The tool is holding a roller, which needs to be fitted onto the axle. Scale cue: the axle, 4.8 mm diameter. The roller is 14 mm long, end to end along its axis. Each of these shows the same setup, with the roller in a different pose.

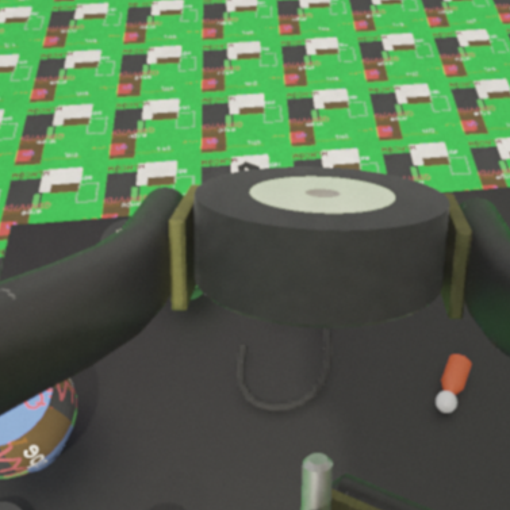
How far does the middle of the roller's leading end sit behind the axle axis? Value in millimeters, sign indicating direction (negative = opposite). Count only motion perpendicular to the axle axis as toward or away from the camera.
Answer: 4.0
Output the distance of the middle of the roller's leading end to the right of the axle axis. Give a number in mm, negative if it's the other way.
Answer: -0.9
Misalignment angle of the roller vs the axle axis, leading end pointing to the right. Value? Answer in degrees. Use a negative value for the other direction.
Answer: -0.4
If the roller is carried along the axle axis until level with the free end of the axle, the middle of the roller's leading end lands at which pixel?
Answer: (313, 444)
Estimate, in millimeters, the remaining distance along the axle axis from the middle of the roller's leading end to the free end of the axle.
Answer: 29.3 mm

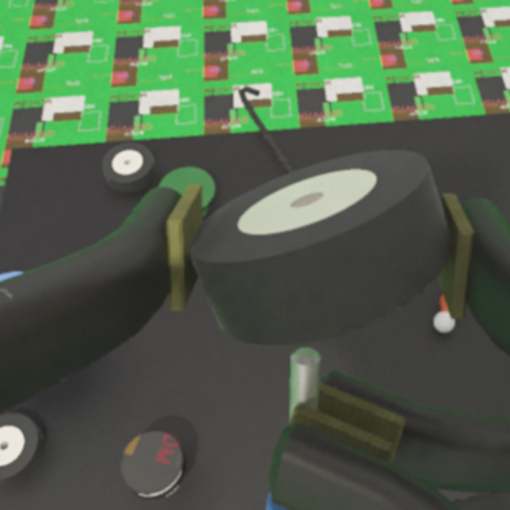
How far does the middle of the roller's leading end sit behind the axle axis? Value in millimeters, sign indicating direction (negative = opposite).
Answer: 1.1
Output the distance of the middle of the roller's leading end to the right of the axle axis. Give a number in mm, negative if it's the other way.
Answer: 4.3
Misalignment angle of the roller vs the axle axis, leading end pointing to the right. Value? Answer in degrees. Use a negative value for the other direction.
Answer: 20.8
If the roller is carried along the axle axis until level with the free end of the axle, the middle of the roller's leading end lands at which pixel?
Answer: (332, 349)
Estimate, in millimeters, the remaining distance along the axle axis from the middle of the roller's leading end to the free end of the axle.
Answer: 12.9 mm

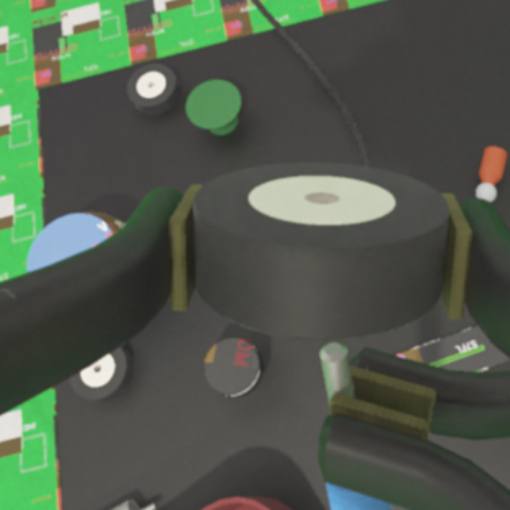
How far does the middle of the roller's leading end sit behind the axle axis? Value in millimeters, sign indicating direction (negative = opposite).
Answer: -2.2
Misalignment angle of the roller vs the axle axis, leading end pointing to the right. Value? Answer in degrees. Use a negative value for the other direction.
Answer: -11.2
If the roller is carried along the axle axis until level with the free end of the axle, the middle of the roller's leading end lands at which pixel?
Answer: (333, 357)
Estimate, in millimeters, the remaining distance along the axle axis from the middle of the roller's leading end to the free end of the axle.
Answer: 16.5 mm
